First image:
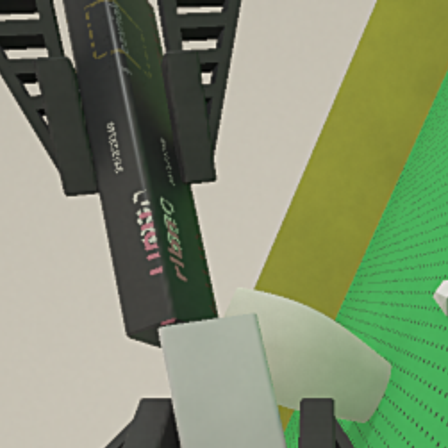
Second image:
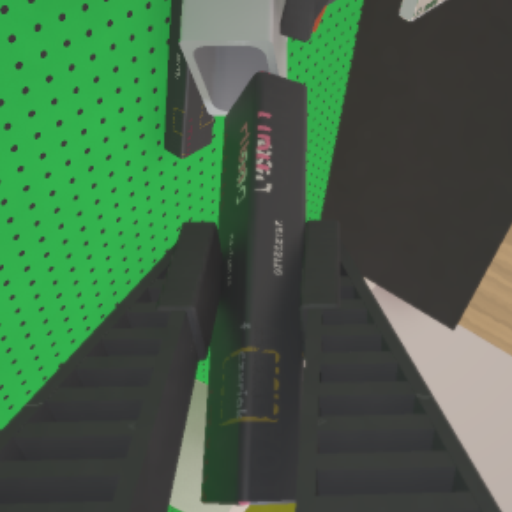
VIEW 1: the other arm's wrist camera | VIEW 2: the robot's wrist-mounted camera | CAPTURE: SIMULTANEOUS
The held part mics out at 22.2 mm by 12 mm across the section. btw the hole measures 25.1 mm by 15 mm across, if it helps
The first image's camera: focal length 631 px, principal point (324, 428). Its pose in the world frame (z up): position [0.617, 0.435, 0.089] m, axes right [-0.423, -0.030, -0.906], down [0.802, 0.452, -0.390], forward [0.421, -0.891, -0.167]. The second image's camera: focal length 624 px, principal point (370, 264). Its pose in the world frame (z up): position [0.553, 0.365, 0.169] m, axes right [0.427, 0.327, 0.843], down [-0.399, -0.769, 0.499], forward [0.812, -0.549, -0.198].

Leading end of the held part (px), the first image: (178, 339)
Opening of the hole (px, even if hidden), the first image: (207, 345)
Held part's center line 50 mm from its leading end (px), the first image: (134, 124)
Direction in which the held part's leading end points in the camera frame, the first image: [0.22, 0.97, -0.12]
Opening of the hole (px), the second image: (237, 81)
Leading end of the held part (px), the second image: (264, 102)
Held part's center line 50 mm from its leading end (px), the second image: (256, 319)
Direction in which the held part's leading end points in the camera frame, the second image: [-0.02, -0.94, 0.33]
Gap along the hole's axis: 3.4 mm
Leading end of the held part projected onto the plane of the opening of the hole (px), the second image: (265, 89)
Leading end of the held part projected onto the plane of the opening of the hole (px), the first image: (181, 354)
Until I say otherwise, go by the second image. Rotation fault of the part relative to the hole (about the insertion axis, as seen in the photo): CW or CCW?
CW
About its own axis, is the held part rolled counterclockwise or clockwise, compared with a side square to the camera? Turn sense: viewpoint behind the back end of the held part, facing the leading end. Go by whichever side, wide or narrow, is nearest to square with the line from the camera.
Clockwise
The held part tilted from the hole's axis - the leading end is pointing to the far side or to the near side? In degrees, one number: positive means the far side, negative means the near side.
2
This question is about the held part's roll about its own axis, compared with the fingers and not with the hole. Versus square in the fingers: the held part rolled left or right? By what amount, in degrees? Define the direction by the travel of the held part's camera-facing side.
Right, 29°
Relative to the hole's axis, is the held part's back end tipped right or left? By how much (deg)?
0°
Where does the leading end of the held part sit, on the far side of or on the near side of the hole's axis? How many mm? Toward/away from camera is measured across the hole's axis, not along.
Far side, 2.1 mm
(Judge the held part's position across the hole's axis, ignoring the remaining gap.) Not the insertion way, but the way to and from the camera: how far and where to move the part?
2.1 mm closer to the camera
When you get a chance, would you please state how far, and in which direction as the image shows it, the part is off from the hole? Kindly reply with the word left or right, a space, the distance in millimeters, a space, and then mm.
right 6.0 mm
